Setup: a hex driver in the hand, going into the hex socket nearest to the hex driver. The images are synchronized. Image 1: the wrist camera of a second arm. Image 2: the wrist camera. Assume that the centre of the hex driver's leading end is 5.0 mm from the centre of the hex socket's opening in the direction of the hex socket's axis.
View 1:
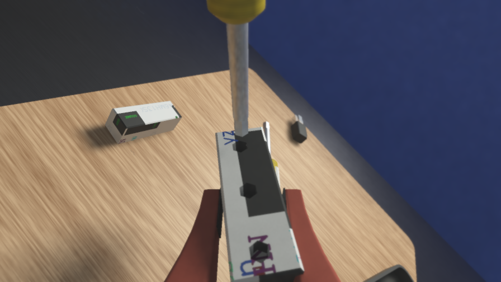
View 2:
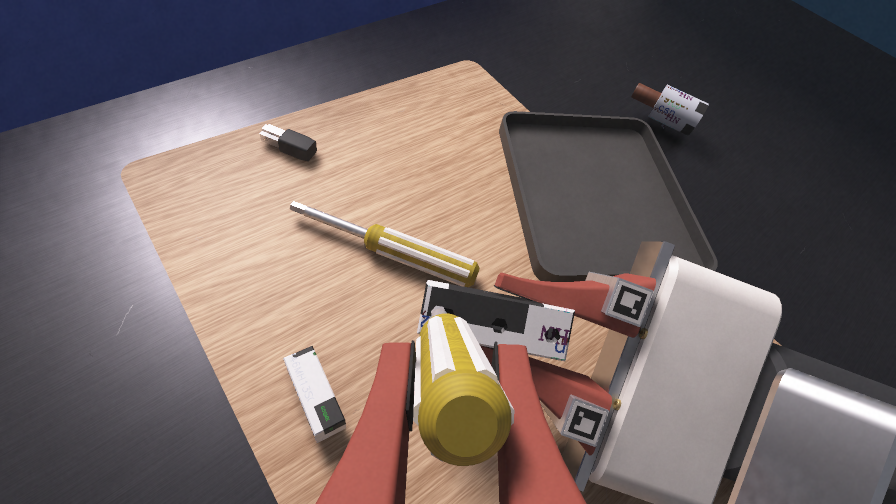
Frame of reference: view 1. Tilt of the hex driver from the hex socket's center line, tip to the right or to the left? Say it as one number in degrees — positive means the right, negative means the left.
-0.6
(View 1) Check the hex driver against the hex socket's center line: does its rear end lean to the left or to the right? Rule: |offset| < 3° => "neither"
neither
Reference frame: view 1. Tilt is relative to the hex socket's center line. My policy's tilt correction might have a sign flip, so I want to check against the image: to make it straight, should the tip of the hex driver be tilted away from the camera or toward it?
The tip should be tilted toward the camera.
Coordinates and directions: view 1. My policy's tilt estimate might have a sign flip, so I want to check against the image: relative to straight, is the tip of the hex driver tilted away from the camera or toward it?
The tip is tilted away from the camera.
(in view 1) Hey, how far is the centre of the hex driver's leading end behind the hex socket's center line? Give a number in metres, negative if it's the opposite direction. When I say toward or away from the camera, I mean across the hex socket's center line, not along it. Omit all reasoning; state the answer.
0.0040
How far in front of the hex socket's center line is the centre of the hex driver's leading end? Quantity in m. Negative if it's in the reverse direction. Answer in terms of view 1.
-0.0040
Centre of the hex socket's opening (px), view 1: (239, 146)
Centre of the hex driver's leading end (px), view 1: (241, 131)
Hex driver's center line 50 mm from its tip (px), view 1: (237, 21)
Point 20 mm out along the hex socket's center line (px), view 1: (237, 111)
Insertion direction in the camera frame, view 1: [0.01, 0.70, 0.71]
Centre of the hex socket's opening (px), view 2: (447, 315)
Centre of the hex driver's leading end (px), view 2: (438, 312)
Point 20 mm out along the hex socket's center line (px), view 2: (446, 323)
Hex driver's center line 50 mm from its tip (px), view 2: (444, 336)
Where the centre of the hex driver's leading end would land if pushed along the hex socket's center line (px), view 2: (438, 310)
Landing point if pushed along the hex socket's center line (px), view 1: (241, 139)
